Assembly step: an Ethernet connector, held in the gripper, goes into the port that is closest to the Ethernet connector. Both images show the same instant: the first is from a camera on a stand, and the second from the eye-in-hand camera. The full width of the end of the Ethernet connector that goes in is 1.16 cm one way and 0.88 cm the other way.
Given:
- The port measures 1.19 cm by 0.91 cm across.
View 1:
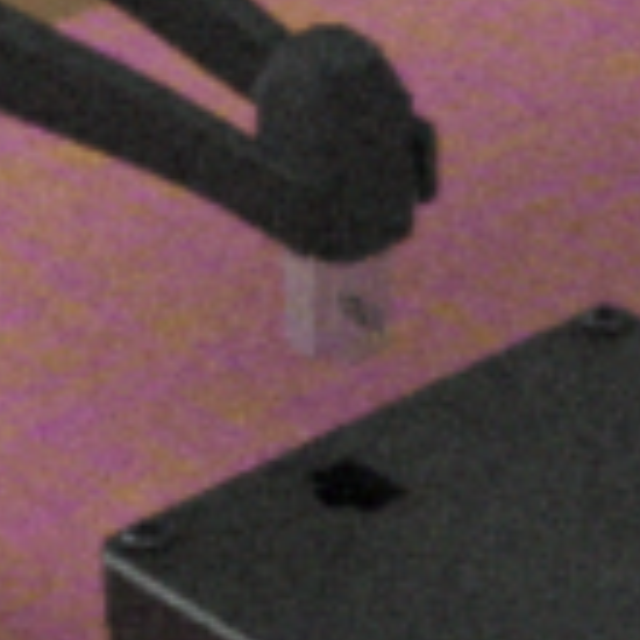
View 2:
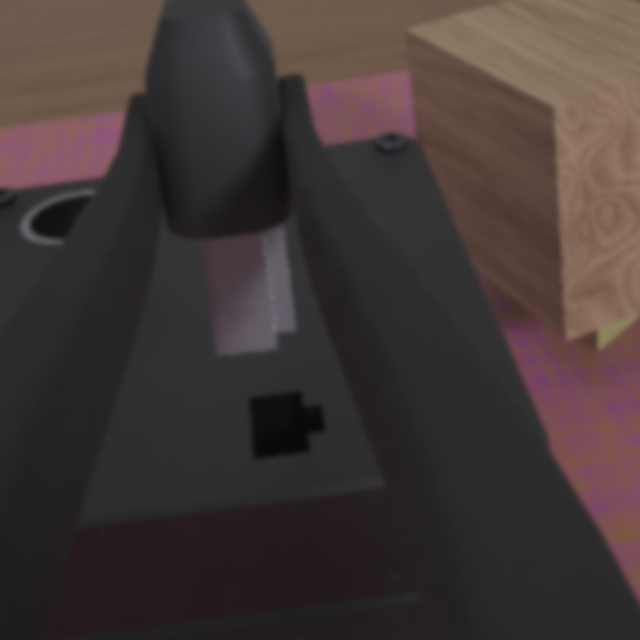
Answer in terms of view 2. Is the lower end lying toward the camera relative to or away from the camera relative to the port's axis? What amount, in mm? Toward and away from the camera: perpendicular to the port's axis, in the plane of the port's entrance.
Toward, 4.3 mm
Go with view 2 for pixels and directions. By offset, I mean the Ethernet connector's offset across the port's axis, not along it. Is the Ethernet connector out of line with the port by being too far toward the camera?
Yes
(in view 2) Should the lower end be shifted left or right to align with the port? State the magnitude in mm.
Right, 1.9 mm
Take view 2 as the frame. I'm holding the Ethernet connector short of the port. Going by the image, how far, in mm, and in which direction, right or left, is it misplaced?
1.9 mm, left
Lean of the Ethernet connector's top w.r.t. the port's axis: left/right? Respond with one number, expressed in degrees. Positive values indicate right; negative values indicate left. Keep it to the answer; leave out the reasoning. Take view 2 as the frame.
1
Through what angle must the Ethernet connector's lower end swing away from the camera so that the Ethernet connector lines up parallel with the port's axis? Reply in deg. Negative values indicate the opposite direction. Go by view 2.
3
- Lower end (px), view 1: [338, 337]
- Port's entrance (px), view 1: [357, 484]
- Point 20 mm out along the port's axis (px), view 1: [350, 335]
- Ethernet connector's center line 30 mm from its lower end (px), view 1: [333, 110]
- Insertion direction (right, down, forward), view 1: [0.08, 0.83, 0.55]
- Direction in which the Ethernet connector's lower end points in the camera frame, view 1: [0.06, 0.80, 0.59]
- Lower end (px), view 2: [246, 326]
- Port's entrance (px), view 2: [278, 423]
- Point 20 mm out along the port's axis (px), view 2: [256, 282]
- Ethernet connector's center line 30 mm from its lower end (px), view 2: [212, 77]
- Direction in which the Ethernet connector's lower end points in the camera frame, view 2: [0.13, 0.95, 0.29]
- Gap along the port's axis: 17.2 mm
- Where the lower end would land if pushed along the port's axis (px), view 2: [266, 449]
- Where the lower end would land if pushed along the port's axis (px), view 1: [344, 465]
